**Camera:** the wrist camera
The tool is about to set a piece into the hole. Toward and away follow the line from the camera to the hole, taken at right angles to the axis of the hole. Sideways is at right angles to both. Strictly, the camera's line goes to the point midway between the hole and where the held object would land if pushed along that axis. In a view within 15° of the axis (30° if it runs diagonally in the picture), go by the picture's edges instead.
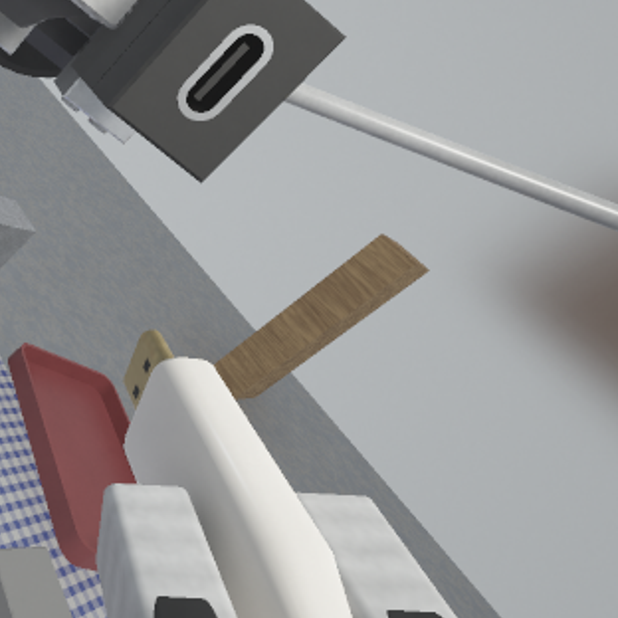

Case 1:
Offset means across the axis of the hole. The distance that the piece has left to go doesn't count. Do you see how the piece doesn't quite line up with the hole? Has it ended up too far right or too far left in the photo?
It's ended up too far left.
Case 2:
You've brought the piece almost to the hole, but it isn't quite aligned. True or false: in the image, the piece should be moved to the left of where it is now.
False
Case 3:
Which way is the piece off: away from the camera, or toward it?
away
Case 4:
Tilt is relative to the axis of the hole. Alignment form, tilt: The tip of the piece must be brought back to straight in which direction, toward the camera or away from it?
The tip must be brought back 8.9° away from the camera.
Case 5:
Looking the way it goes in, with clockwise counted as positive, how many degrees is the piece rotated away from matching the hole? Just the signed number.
-27.3
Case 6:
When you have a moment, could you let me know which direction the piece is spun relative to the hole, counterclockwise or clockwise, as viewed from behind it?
Counterclockwise
